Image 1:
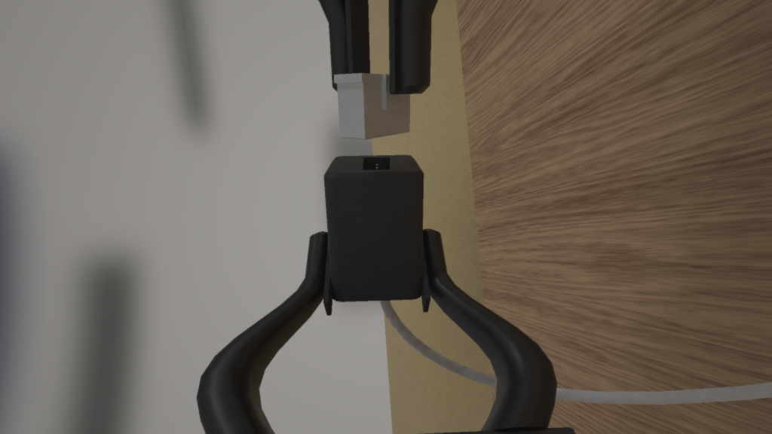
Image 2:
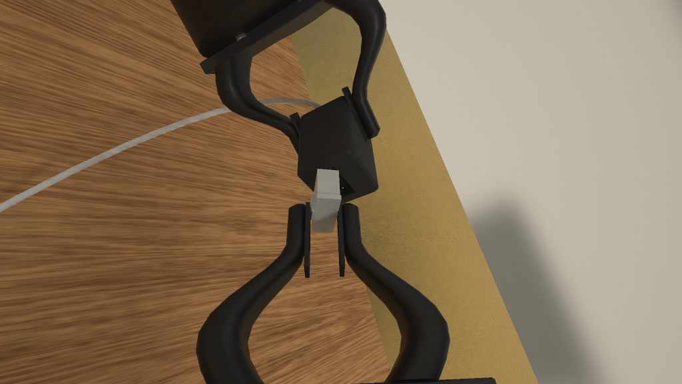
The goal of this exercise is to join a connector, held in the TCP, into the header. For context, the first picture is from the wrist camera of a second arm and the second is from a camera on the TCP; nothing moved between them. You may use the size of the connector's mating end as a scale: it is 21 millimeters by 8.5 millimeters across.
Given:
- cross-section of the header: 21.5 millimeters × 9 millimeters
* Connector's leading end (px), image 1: (376, 134)
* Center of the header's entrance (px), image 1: (377, 163)
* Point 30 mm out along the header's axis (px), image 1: (374, 60)
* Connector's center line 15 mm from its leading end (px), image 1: (375, 77)
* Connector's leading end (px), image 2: (324, 186)
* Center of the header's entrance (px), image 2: (336, 183)
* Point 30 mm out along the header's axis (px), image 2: (339, 238)
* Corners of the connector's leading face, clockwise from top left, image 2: (317, 168), (338, 169), (331, 202), (312, 201)
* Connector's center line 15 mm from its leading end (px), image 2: (325, 215)
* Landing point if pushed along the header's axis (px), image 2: (324, 169)
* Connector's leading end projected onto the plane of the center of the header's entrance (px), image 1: (377, 169)
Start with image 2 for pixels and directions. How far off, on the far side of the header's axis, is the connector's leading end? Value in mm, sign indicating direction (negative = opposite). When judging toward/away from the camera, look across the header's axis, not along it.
-9.6
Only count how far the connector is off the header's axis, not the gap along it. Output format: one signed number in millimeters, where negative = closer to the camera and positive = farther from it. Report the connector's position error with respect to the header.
-9.6
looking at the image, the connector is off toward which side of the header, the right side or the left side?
the left side
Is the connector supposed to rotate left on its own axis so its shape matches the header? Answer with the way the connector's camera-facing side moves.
Yes
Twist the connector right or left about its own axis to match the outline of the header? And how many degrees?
Left, 38°
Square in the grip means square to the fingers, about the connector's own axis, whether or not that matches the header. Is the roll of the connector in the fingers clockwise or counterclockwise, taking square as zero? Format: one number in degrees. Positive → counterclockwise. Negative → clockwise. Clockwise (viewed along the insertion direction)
-7
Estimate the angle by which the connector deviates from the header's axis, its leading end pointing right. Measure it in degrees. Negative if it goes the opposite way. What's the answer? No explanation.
0
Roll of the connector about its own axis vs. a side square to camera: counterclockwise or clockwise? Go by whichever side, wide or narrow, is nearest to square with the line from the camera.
Clockwise
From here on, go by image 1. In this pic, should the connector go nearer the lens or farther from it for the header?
Farther
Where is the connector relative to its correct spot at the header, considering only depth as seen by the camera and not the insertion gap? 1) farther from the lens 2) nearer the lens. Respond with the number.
2
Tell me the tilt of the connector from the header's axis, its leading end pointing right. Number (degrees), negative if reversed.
0
